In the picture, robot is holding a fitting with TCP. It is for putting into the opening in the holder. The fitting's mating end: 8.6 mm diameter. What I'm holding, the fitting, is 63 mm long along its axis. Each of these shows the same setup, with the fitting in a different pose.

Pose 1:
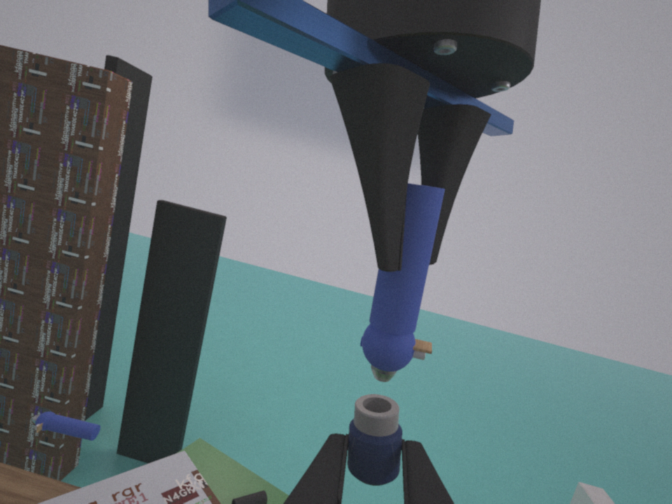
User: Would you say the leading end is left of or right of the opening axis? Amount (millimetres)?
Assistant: right, 1 mm

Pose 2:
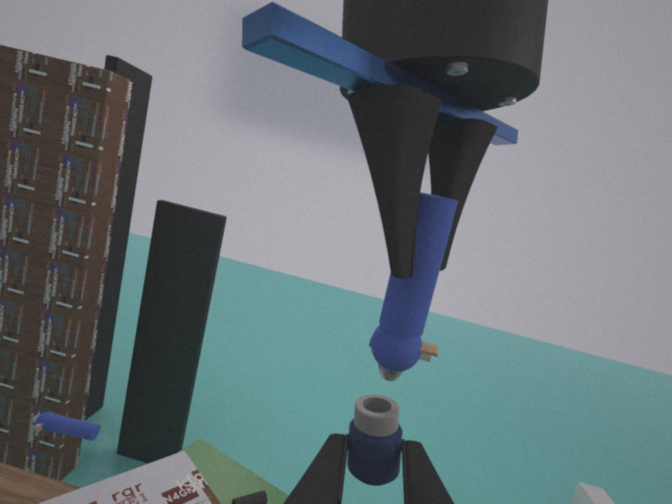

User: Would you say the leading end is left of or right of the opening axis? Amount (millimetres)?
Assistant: right, 3 mm

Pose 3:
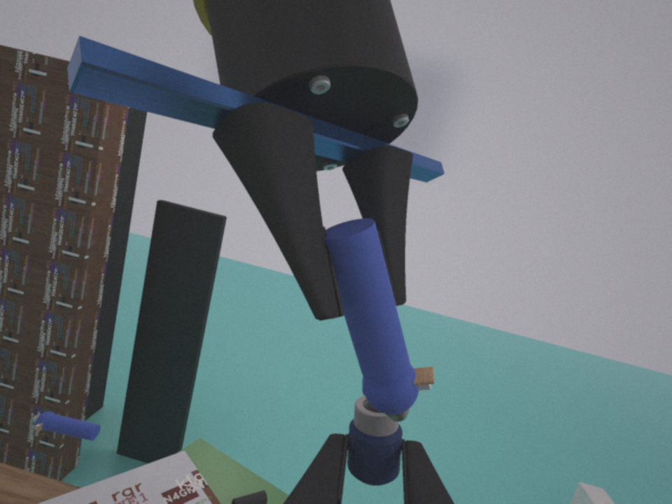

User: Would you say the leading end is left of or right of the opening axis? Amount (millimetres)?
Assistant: right, 7 mm
